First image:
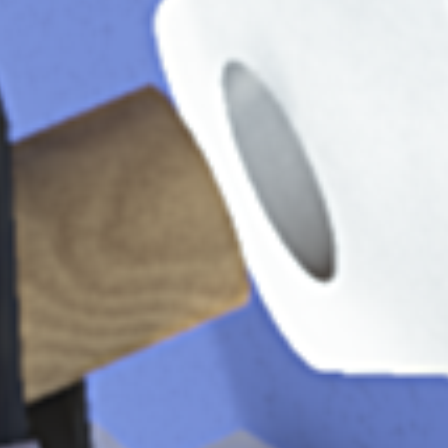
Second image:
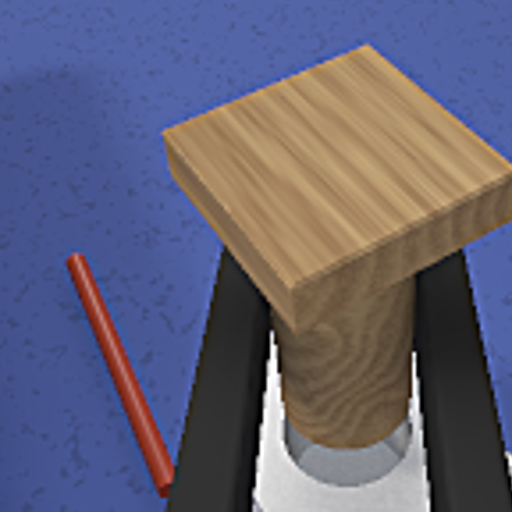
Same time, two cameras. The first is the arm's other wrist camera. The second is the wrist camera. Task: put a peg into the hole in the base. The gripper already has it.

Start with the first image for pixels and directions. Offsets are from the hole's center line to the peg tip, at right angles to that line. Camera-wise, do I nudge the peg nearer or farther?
nearer

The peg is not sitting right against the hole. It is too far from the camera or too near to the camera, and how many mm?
Too far from the camera, by 1.7 mm.

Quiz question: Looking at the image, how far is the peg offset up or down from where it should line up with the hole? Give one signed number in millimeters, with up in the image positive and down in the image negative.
+1.2 mm

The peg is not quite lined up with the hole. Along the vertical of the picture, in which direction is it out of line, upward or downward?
Upward

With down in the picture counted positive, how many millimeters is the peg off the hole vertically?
-1.2 mm
